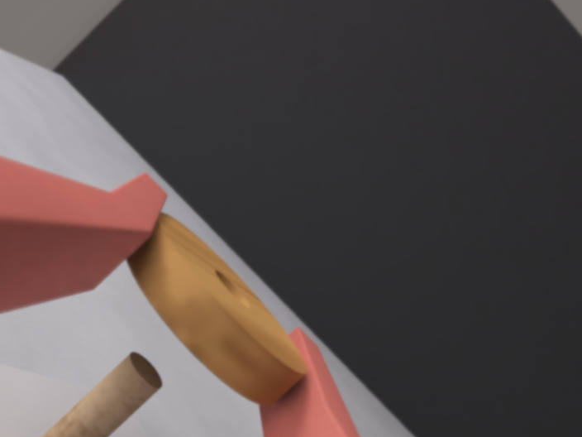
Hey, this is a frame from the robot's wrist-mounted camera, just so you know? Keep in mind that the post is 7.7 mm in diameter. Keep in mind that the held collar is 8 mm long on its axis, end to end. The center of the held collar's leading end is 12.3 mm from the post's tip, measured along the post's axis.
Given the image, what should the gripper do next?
It's lined up and straight, so slide it straight on.

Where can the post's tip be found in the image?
(146, 369)

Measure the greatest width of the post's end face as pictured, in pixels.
46

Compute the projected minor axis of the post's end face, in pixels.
16

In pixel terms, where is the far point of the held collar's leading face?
(214, 306)

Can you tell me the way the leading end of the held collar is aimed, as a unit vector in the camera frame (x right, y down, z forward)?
[-0.72, 0.69, 0.08]

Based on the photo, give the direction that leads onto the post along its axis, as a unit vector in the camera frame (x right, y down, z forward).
[-0.72, 0.69, 0.08]

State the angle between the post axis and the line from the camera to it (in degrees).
70.1

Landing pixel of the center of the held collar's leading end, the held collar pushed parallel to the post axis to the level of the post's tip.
(146, 369)

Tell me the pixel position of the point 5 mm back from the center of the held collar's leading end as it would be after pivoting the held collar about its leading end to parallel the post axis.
(221, 299)

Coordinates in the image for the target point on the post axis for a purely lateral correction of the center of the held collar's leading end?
(199, 319)
